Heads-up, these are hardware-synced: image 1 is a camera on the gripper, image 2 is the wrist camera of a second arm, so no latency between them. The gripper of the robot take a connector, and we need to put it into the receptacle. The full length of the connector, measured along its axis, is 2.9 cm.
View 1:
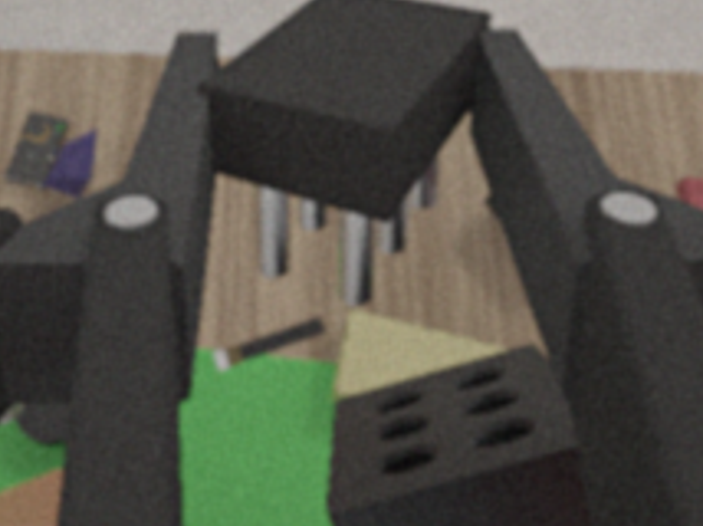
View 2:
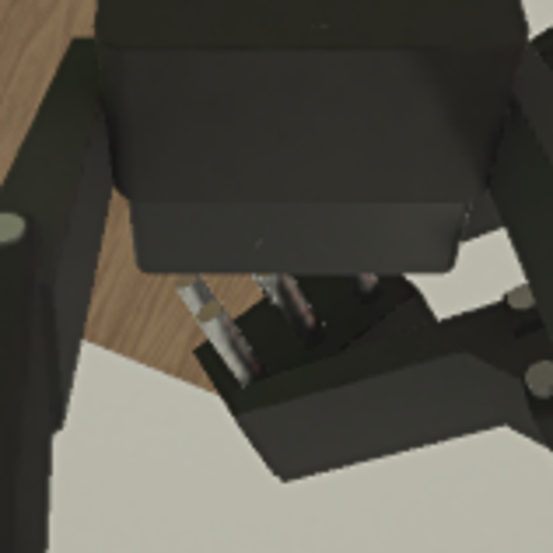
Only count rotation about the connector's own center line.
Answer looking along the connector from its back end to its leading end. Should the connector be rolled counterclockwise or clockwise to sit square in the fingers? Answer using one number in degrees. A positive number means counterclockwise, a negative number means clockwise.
28
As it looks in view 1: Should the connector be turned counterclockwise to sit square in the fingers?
Yes
